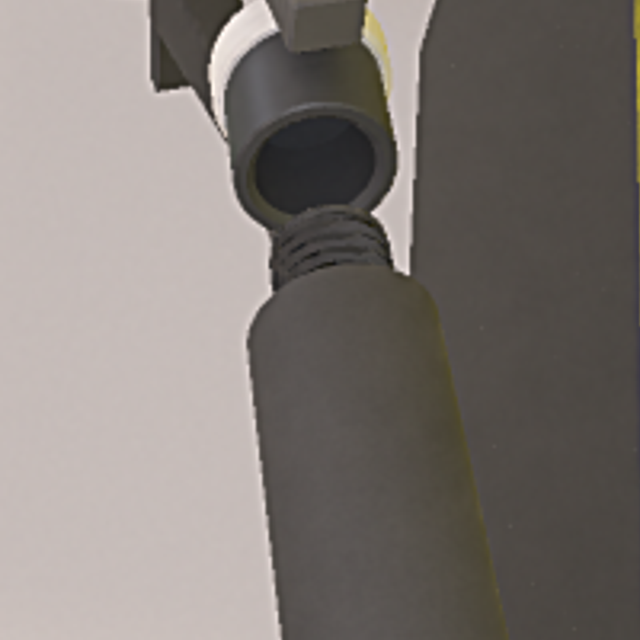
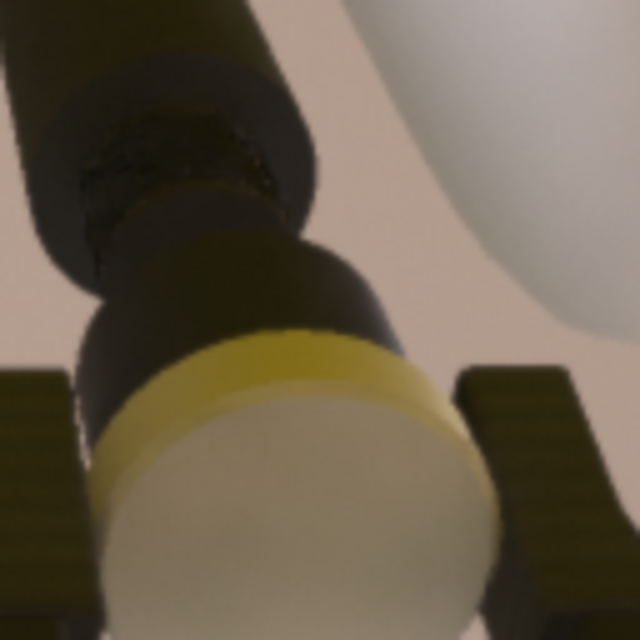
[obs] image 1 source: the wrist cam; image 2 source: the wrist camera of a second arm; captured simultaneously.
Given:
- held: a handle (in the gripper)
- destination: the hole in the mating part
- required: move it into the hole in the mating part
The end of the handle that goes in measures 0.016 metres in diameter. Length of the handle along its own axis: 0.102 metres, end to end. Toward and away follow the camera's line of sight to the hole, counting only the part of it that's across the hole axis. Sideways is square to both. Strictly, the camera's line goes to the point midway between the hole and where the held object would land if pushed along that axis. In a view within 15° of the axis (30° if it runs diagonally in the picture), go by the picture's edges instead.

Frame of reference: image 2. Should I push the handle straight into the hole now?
Yes. It's lined up and straight, so guide it straight in.
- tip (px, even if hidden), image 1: [328, 248]
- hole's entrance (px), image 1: [315, 174]
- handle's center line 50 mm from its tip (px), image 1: [378, 555]
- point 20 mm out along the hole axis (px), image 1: [332, 276]
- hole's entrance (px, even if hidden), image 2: [232, 369]
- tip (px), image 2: [201, 274]
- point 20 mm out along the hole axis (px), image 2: [191, 243]
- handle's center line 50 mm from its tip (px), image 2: [122, 34]
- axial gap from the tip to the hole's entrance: 14.7 mm
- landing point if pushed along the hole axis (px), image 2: [232, 369]
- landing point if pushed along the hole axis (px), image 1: [315, 174]
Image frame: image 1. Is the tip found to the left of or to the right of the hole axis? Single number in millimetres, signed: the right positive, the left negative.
0.0
